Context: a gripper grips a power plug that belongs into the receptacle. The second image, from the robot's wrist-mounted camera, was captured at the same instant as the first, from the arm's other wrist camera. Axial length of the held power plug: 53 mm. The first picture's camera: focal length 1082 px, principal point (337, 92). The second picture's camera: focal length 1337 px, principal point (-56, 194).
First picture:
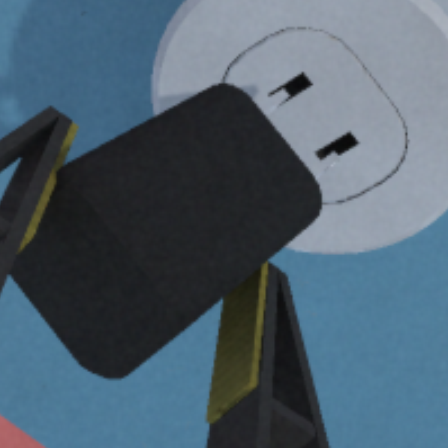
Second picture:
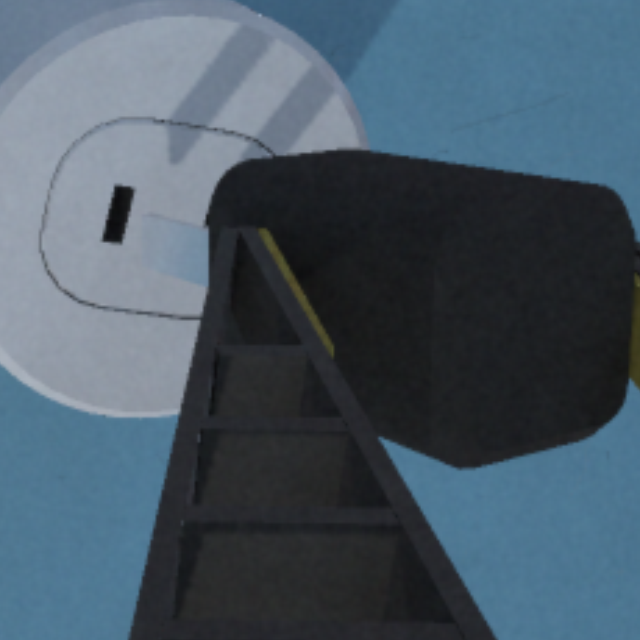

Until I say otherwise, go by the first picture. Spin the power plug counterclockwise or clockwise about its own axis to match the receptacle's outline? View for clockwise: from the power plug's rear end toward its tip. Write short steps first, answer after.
Across its tip, its midline runs from (273, 98) to (329, 168)
Matched to the receptacle, that would run from (278, 94) to (323, 171)
So it's rolled about 10° counterclockwise
Final answer: Clockwise
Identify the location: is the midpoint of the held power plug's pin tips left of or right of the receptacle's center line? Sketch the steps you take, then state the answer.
Tip at (301, 133), receptacle at (313, 119)
Gap along the axis ≈ 5.7 mm
Pushed straight in, it lands at (307, 117)
Its miss has a component of 6.4 px left
Scale that way ≈ 6.11 px/mm
Offset = 6.4 / 6.11 = 1.0 mm
Final answer: Left
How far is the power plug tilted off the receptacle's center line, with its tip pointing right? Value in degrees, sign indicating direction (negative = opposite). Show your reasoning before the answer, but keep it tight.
Tip at (301, 133)
50 mm back along its center line: (95, 273)
If it were straight, that would be at (221, 331)
The difference has a component of 139.7 px left
At about 8.39 px/mm, that's 139.7 / 8.39 = 16.7 mm
Its rear end leans asin(16.7 / 50) = 20° that way, so its tip points right
Final answer: 20
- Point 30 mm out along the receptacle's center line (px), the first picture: (275, 217)
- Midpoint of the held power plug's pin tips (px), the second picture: (188, 233)
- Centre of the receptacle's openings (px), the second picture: (166, 221)
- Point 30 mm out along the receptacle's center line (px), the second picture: (255, 315)
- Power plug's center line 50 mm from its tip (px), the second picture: (530, 324)
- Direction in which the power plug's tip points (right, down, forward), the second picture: [-0.44, -0.14, 0.89]
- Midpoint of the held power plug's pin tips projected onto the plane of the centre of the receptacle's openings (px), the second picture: (173, 217)
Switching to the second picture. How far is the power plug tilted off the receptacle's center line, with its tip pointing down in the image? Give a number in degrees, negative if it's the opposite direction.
9
